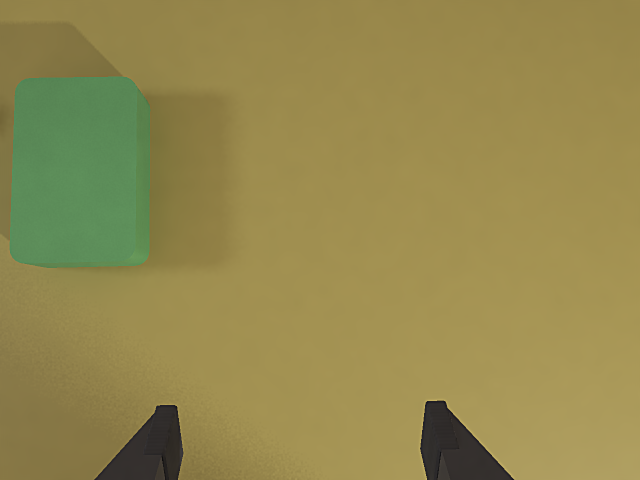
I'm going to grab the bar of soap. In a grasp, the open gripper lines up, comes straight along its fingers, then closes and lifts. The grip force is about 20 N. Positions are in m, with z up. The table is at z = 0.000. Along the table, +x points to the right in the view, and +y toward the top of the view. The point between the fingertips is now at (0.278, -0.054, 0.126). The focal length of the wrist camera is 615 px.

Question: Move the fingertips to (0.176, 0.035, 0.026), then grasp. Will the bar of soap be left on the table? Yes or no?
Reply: No
